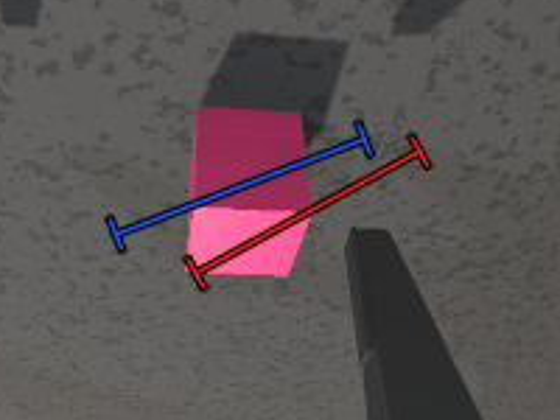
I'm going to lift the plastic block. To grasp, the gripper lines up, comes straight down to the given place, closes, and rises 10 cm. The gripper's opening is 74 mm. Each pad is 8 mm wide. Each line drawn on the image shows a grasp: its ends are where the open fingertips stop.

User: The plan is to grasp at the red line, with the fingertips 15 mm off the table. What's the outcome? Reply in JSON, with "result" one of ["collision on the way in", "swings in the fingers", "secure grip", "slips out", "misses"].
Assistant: {"result": "slips out"}
